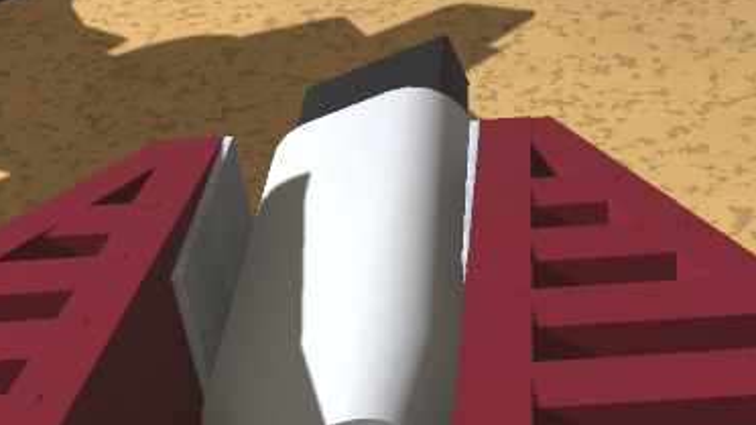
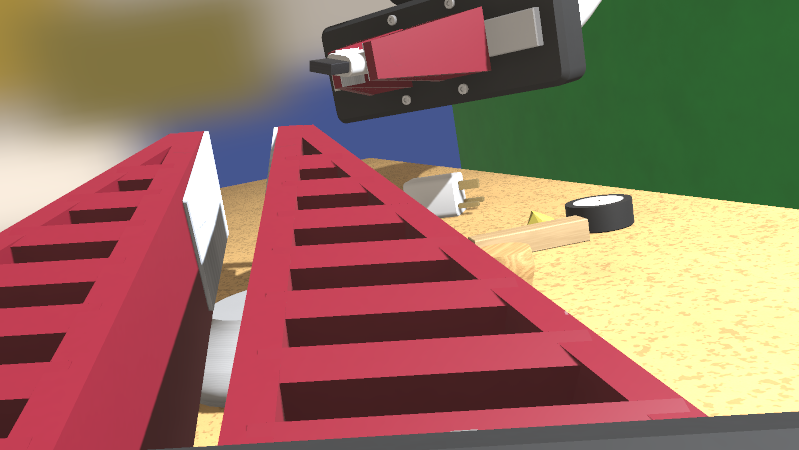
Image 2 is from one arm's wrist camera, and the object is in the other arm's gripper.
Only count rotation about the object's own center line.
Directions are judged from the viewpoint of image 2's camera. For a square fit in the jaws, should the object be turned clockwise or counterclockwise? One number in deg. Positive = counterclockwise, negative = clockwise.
18

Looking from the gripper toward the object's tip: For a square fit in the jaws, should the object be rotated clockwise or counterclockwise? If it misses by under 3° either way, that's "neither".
Clockwise
